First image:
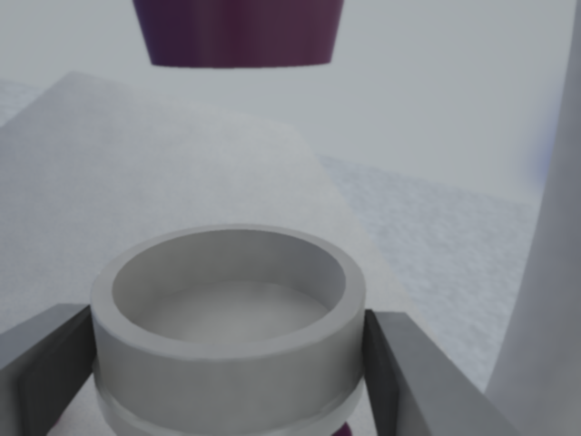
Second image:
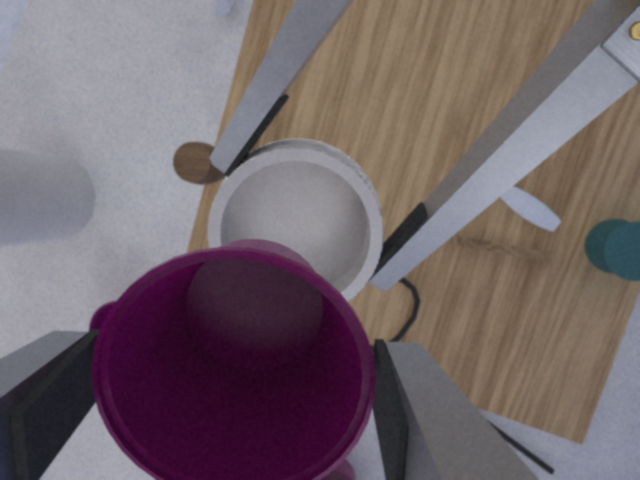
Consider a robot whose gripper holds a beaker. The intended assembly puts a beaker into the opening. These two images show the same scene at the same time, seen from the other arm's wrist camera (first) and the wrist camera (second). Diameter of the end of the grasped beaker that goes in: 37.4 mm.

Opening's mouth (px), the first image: [231, 274]
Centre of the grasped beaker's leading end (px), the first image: [242, 62]
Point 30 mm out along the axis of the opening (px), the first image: [227, 141]
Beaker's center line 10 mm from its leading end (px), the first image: [240, 11]
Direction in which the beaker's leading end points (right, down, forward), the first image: [0.01, 0.94, 0.35]
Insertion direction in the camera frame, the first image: [-0.02, 0.93, 0.38]
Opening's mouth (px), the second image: [295, 236]
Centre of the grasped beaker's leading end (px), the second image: [255, 307]
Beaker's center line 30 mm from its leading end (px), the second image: [240, 363]
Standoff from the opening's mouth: 43.9 mm
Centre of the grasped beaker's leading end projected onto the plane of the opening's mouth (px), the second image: [268, 261]
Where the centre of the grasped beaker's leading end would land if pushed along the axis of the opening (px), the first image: [245, 250]

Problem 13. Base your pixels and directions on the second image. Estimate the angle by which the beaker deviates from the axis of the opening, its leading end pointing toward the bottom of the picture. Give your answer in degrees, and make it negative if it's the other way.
-2

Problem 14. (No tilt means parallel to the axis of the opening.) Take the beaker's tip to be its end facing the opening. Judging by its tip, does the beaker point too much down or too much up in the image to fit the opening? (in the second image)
up

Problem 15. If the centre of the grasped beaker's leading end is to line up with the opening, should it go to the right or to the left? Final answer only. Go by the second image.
Right

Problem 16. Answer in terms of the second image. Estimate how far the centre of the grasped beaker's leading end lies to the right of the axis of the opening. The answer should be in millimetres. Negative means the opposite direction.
-9.1

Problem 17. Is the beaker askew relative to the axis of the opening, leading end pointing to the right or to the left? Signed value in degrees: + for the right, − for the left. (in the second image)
0

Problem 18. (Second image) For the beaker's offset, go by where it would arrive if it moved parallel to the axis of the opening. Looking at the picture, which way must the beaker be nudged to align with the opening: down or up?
Up

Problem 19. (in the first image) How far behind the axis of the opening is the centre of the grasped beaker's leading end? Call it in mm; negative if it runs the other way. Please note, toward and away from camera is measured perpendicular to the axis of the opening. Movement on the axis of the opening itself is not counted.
+12.2

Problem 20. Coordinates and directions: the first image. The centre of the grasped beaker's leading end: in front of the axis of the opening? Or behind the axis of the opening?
Behind

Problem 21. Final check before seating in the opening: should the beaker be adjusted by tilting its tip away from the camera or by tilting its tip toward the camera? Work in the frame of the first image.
It should be adjusted by tilting its tip 2° away from the camera.

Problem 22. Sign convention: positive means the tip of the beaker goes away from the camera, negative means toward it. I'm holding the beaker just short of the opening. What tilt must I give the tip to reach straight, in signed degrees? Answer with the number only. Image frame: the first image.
2
